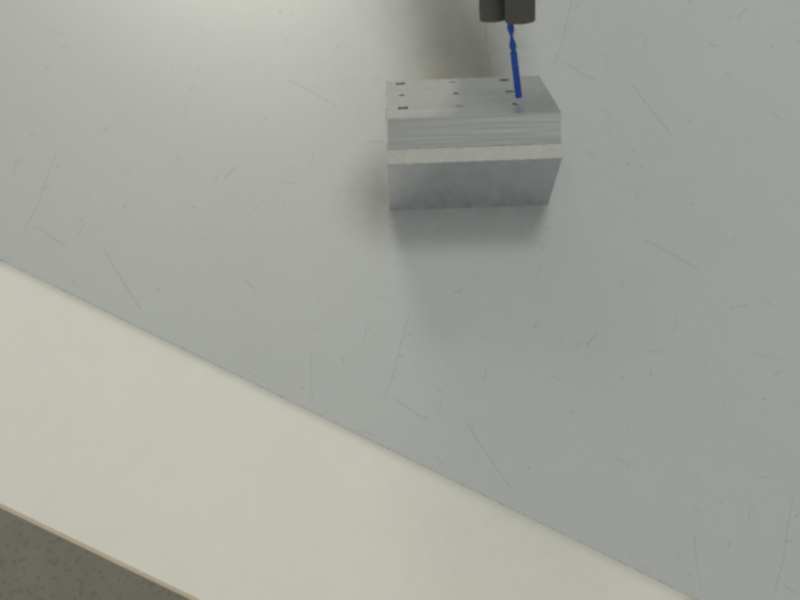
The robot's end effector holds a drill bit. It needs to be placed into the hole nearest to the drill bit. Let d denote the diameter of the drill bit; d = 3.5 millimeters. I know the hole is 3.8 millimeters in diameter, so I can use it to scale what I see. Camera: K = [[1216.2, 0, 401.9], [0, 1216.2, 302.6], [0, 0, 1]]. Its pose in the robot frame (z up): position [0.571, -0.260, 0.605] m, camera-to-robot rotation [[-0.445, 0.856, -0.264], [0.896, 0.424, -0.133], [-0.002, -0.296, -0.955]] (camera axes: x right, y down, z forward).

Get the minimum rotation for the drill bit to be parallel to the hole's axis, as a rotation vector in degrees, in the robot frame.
[-6, 2, -5]
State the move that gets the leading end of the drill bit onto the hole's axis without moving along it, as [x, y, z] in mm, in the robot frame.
[1.7, -1.0, 1.2]
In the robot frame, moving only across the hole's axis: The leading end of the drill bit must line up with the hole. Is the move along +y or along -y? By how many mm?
-y, 1 mm
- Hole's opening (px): (515, 103)
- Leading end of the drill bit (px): (518, 97)
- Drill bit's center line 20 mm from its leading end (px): (514, 57)
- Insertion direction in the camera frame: [0.03, 0.92, 0.38]
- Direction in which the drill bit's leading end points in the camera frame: [0.15, 0.94, 0.31]
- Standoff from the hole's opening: 3 mm
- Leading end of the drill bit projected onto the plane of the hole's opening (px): (518, 103)
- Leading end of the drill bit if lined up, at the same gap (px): (515, 98)
